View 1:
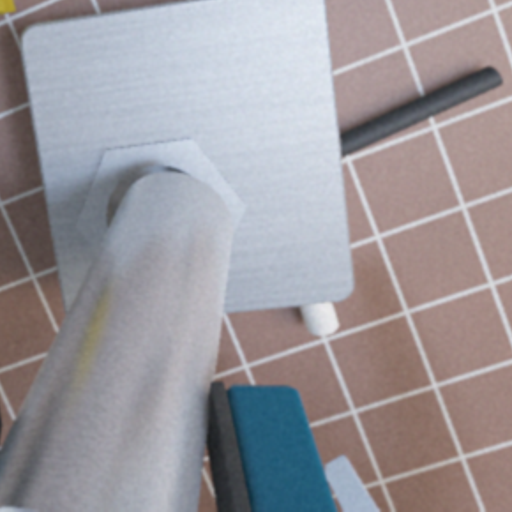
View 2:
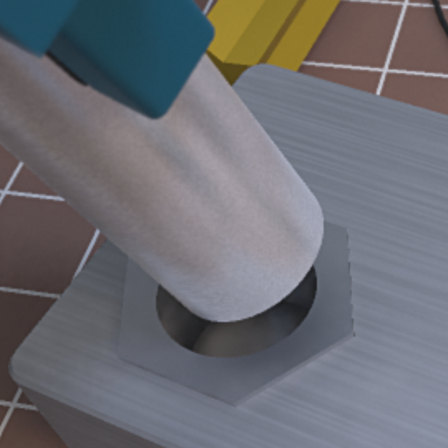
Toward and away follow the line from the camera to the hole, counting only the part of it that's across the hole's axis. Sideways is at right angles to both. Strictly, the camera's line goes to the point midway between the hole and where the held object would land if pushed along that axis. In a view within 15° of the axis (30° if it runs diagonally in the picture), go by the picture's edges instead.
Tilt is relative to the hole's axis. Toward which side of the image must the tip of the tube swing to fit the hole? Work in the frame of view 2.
Left
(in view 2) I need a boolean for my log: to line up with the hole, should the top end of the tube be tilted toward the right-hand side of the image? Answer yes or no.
yes
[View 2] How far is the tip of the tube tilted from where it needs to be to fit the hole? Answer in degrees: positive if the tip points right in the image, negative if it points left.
+19°
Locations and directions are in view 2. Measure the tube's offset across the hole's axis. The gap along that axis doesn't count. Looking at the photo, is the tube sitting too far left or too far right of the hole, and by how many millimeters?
Too far right, 5 mm
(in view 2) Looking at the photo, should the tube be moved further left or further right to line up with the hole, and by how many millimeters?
Further left, 5 mm
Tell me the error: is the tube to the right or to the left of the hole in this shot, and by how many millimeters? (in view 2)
To the right, 5 millimeters
